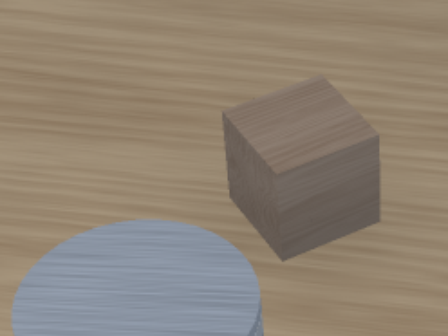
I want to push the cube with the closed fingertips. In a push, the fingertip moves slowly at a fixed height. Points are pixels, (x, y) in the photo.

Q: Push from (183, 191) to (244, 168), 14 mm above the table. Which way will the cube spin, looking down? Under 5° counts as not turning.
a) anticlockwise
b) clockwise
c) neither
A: b

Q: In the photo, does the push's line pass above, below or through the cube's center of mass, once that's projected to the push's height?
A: Above it

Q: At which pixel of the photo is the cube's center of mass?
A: (302, 166)

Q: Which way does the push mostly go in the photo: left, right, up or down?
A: right
